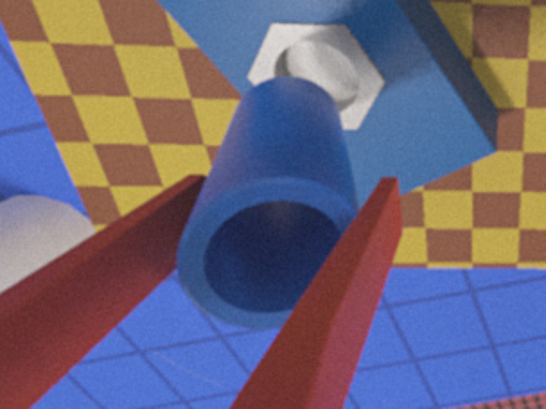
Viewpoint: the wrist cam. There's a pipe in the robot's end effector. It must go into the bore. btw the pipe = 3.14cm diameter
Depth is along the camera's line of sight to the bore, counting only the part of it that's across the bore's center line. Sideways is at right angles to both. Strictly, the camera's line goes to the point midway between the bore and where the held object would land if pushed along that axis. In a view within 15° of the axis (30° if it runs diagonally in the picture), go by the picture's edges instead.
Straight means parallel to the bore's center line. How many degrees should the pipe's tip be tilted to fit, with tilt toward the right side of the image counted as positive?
8°
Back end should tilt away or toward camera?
away
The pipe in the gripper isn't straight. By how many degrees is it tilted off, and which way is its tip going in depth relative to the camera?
22°, tip away from the camera
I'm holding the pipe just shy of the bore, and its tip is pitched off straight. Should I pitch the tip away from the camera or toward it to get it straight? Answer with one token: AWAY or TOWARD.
TOWARD
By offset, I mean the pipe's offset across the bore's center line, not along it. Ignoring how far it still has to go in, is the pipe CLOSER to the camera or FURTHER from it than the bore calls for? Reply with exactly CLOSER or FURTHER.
CLOSER
